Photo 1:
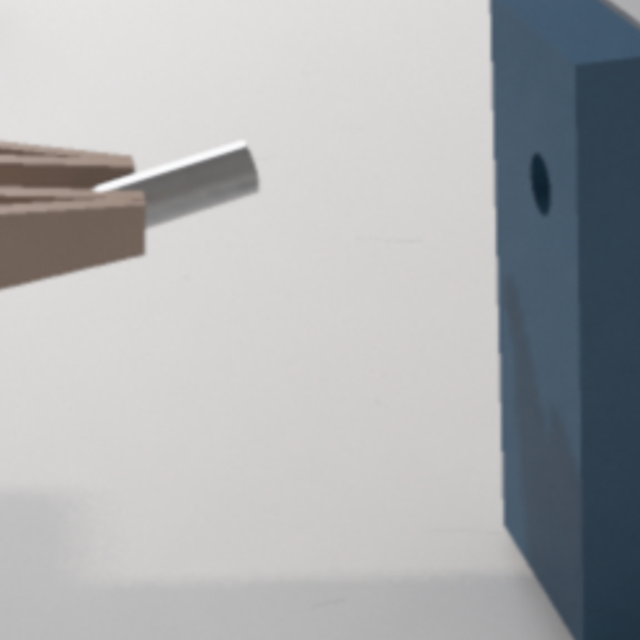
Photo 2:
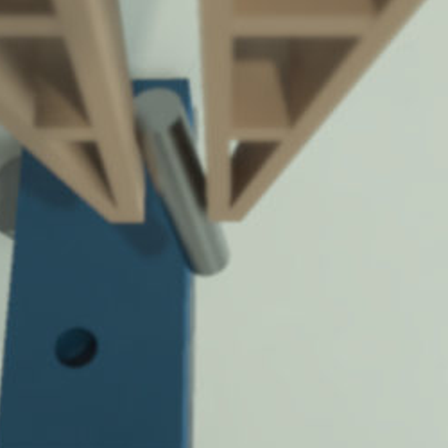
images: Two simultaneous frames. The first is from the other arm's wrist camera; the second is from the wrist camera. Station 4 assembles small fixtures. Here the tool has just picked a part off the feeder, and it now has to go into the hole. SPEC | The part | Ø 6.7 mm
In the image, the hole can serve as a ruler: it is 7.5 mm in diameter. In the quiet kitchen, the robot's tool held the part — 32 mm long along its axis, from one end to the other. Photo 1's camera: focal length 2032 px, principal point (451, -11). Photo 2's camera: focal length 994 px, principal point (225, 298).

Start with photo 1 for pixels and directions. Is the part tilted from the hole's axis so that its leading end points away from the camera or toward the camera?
away
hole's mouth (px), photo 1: (540, 184)
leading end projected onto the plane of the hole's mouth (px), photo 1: (479, 137)
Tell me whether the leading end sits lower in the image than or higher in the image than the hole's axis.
higher
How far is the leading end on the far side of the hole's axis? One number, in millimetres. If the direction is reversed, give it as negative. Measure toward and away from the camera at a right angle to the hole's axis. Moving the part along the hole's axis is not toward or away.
23.4
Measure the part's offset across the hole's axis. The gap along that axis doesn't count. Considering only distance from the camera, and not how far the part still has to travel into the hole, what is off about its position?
It is too far from the camera
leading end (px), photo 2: (207, 256)
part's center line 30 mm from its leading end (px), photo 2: (157, 119)
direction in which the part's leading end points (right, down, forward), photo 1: [0.90, -0.27, 0.35]
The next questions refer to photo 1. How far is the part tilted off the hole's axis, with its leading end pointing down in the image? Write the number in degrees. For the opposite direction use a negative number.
-10.2
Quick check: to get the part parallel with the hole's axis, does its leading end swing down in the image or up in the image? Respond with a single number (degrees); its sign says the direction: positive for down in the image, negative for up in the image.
10.2
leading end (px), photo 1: (249, 167)
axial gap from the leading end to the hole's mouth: 29.8 mm
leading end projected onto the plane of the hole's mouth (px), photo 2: (218, 332)
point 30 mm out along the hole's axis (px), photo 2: (38, 274)
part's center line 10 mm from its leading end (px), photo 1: (173, 191)
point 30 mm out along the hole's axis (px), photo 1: (287, 219)
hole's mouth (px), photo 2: (76, 347)
